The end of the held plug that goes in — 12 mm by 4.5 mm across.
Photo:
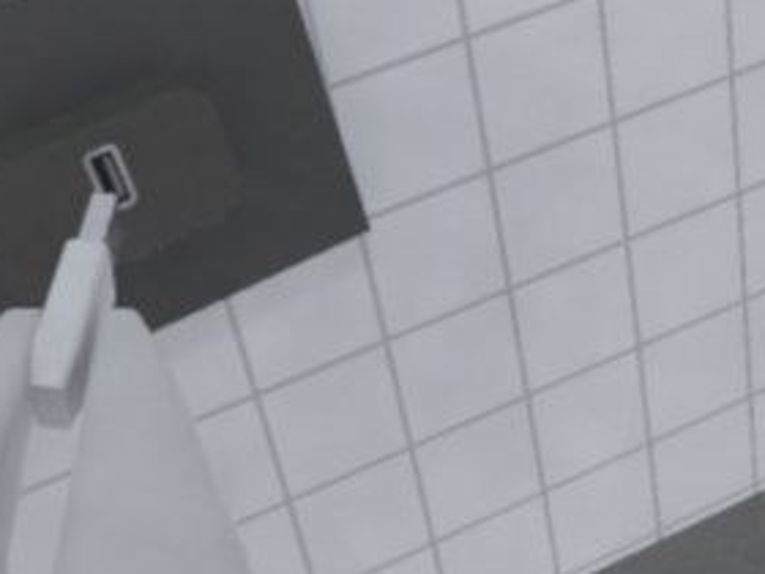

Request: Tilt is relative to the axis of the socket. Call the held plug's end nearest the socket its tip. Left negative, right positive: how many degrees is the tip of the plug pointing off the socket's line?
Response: 27°
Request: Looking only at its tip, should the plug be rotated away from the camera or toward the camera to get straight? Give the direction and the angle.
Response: Away from the camera, 17°
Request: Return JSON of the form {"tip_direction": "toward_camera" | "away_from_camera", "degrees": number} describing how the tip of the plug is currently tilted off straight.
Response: {"tip_direction": "toward_camera", "degrees": 17}
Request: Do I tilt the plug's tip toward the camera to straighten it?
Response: No.
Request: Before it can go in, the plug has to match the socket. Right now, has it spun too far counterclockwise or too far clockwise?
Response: clockwise
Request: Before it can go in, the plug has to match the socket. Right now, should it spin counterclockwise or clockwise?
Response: counterclockwise
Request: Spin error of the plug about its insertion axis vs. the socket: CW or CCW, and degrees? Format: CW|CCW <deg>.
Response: CW 18
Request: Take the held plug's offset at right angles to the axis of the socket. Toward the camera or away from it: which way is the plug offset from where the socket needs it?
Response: Toward
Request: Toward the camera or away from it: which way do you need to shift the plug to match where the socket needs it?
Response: Away
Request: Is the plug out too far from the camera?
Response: No
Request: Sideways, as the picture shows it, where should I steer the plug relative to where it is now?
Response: Further right
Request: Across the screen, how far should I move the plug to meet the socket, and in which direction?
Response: 3 mm to the right
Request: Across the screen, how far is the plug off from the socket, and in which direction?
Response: 3 mm to the left
